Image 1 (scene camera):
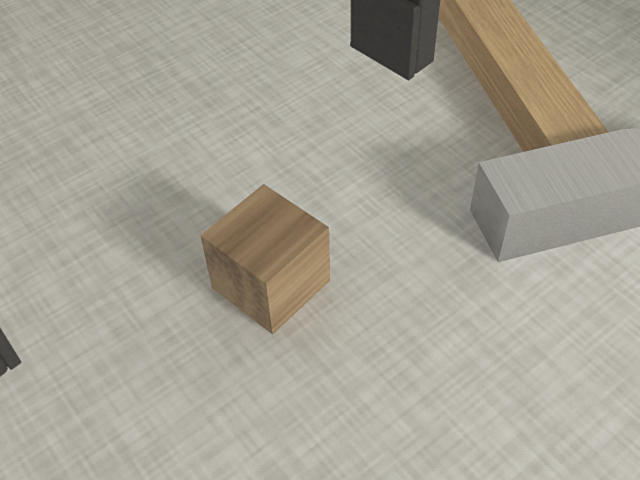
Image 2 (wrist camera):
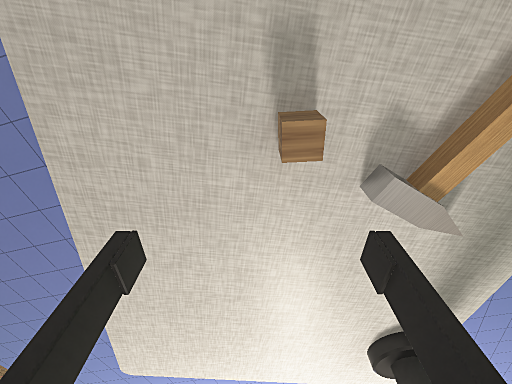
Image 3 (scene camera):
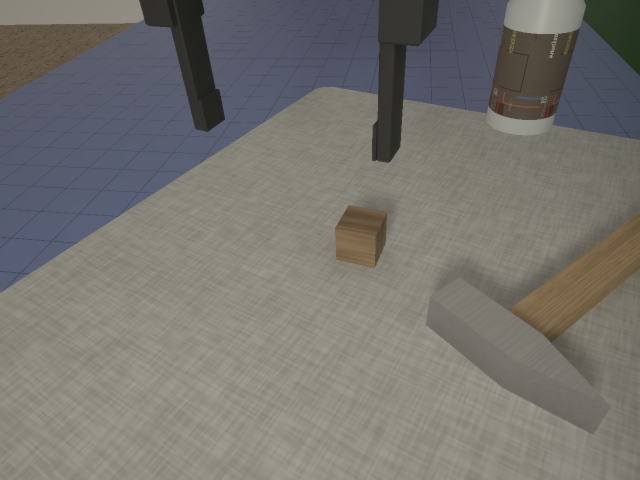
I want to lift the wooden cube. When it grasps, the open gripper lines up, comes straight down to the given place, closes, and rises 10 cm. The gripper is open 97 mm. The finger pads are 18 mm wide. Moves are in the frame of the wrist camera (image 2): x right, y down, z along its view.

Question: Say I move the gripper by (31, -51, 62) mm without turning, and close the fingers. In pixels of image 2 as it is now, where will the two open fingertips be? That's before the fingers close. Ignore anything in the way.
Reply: (229, 152) and (367, 152)

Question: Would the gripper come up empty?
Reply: No

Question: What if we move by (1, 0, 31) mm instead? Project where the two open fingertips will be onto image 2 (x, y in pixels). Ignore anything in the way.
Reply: (171, 232) and (341, 232)

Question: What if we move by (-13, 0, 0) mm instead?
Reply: (113, 245) and (335, 245)

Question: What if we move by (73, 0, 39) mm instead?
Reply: (295, 230) and (455, 230)

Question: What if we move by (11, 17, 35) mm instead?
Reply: (190, 259) and (355, 259)

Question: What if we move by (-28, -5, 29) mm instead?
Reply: (118, 224) and (291, 224)

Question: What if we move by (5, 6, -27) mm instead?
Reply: (115, 283) and (417, 282)

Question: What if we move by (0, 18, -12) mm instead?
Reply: (127, 299) and (377, 298)
